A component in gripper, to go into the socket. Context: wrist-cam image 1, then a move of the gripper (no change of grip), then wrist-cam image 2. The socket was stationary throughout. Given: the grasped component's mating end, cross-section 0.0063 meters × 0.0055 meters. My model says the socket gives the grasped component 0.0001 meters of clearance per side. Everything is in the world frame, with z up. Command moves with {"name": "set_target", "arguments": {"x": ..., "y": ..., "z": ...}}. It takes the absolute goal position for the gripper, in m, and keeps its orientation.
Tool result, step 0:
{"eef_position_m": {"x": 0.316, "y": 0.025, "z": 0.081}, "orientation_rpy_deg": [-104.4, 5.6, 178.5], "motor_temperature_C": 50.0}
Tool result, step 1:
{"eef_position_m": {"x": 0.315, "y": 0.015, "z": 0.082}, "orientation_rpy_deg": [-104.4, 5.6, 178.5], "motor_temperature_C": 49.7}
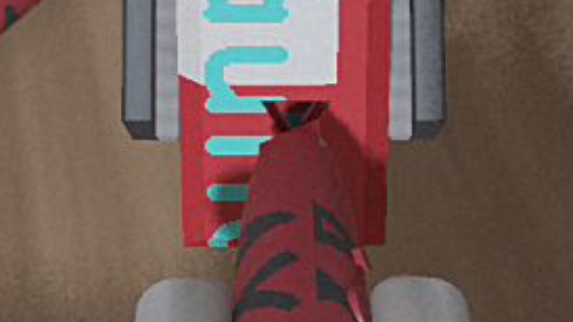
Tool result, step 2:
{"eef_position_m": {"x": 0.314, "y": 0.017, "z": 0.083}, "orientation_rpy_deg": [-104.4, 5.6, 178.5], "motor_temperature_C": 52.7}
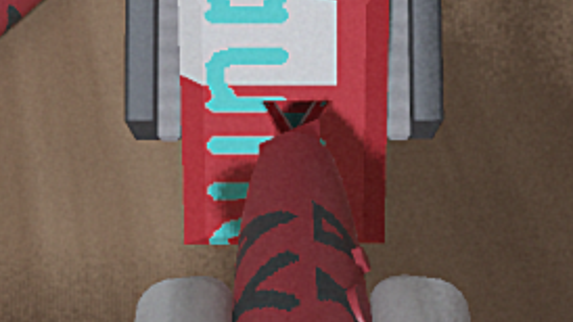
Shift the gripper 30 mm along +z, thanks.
{"name": "set_target", "arguments": {"x": 0.314, "y": 0.017, "z": 0.113}}
